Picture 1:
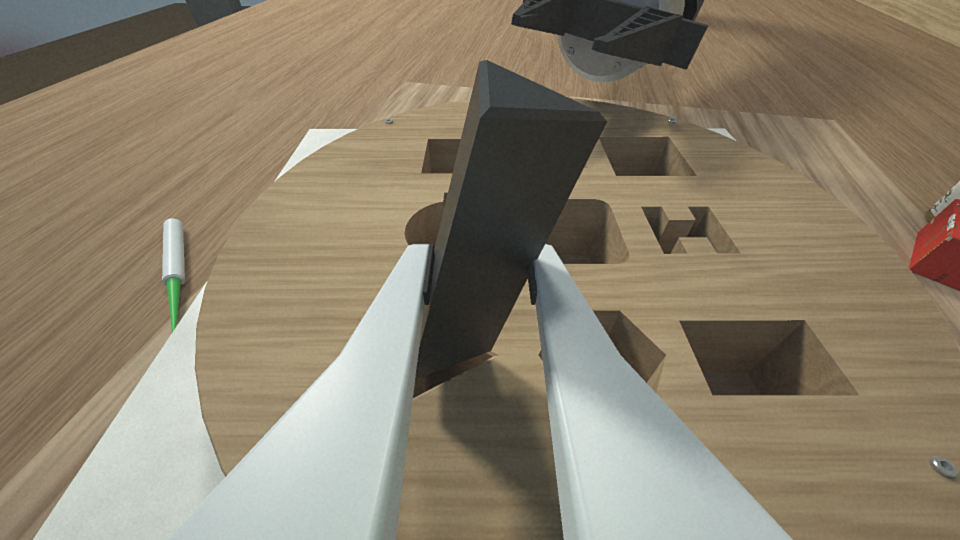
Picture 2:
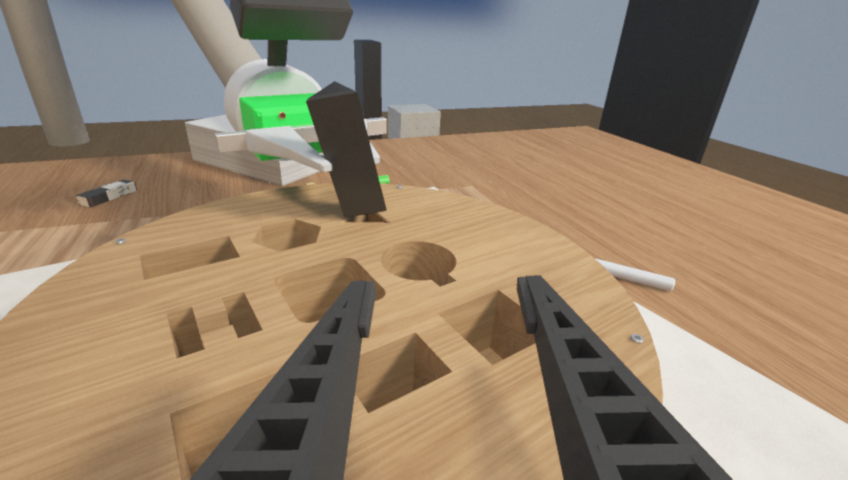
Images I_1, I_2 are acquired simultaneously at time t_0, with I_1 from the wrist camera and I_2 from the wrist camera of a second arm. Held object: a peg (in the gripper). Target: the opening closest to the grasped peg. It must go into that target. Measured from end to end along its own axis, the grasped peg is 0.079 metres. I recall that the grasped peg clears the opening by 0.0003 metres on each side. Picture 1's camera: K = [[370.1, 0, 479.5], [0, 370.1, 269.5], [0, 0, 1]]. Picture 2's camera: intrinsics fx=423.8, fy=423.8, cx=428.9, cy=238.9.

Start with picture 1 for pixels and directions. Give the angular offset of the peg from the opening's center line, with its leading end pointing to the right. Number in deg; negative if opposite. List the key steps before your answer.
Leading end at (441, 345)
50 mm back along its center line: (482, 222)
If it were straight, that would be at (423, 222)
The difference has a component of 59.3 px to the right
At about 4.51 px/mm, that's 59.3 / 4.51 = 13.1 mm
Its top leans asin(13.1 / 50) = 15° that way, so its leading end points to the left
Answer: -15
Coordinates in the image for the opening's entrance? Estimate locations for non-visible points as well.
(442, 355)
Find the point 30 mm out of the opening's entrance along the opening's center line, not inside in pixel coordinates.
(433, 297)
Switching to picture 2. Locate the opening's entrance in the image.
(366, 216)
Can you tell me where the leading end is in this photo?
(366, 208)
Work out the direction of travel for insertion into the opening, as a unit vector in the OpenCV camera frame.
[-0.05, 0.88, 0.47]
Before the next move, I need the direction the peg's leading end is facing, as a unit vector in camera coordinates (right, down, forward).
[0.14, 0.77, 0.62]
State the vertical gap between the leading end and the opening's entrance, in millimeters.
5.7
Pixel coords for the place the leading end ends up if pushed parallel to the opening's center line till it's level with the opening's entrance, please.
(366, 216)
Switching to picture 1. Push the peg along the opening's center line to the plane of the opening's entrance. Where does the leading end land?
(442, 355)
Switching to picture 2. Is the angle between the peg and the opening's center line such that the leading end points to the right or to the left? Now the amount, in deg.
12 degrees right
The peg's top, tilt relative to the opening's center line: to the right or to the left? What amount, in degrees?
12 degrees left
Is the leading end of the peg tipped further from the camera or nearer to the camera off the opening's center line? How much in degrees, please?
9 degrees further
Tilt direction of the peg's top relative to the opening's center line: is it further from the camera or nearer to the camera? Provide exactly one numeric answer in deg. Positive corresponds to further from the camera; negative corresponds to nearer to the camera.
-9
